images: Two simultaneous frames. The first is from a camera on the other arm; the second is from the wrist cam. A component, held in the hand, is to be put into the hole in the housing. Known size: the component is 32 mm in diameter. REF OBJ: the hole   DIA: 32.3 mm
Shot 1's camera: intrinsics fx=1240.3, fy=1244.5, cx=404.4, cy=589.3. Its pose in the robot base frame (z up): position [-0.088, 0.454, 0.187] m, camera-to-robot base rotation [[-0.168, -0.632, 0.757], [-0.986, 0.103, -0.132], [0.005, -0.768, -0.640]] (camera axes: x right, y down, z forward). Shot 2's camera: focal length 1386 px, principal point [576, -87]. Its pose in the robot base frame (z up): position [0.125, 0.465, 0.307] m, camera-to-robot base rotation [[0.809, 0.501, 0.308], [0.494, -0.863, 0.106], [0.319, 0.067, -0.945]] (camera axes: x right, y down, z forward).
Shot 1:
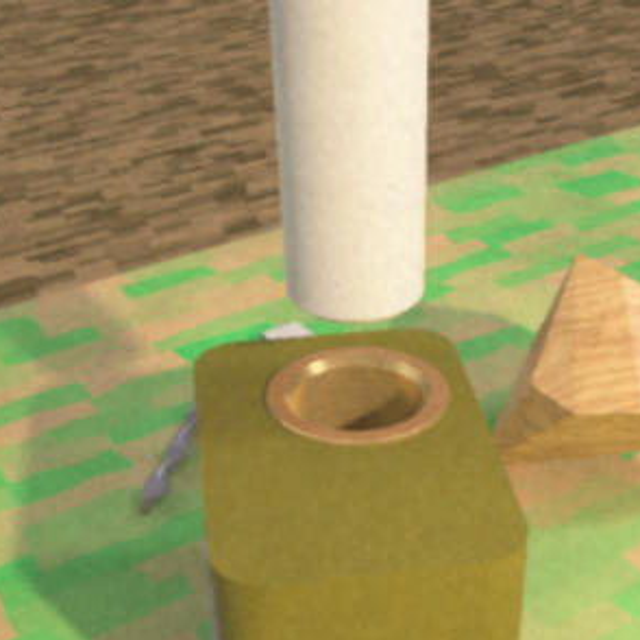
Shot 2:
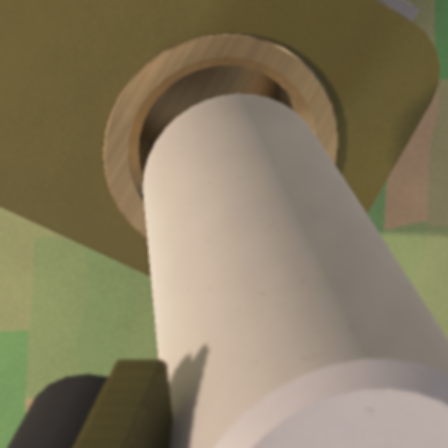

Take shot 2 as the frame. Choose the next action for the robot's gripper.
It's lined up and straight, so guide it straight in.
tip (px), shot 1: [355, 295]
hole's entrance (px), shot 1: [357, 391]
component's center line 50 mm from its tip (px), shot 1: [350, 73]
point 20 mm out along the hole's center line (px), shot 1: [356, 317]
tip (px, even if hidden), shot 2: [235, 179]
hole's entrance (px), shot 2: [224, 147]
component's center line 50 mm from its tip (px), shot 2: [265, 263]
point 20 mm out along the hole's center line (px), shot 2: [232, 172]
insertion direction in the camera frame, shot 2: [-0.32, -0.07, 0.95]
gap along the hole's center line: 25.6 mm
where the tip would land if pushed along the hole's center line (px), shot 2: [224, 147]
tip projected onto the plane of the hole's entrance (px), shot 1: [357, 391]
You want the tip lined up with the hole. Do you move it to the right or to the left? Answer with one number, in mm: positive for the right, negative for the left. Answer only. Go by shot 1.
0.1
